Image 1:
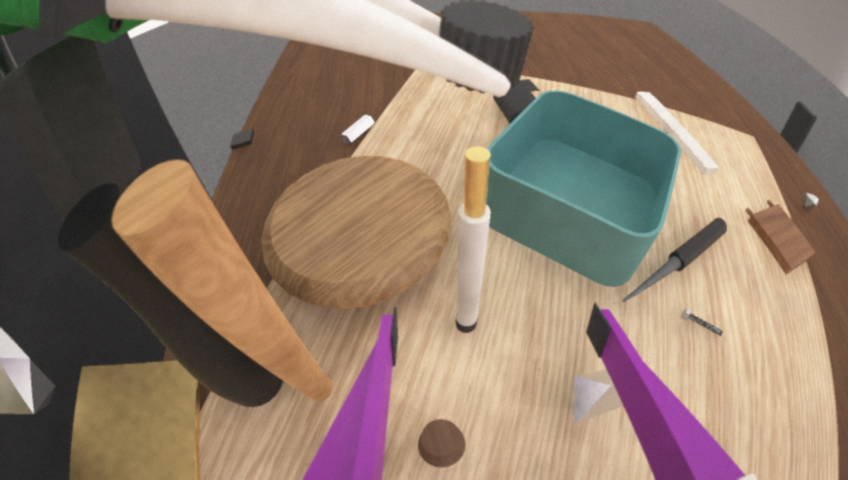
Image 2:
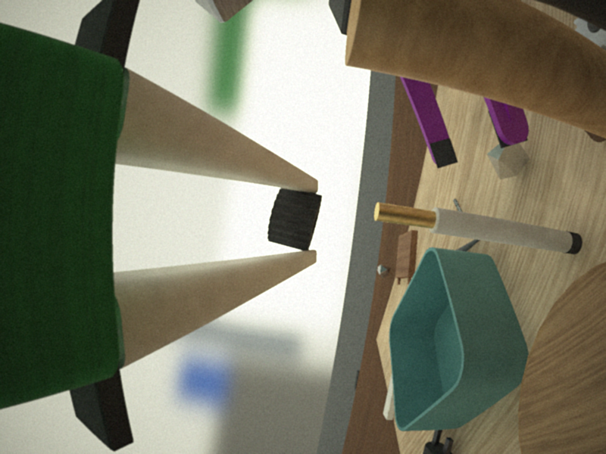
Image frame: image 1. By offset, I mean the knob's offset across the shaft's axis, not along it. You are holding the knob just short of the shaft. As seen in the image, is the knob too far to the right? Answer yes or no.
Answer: No
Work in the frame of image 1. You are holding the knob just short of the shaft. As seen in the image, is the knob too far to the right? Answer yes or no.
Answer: No
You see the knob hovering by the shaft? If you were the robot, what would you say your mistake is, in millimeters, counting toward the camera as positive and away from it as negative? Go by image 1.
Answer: -8.4 mm
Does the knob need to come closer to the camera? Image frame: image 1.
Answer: Yes.
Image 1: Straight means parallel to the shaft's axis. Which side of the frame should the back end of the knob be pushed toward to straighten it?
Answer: Left
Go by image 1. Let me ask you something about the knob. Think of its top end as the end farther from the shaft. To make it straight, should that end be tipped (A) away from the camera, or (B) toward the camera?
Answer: A
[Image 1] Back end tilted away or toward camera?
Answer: toward
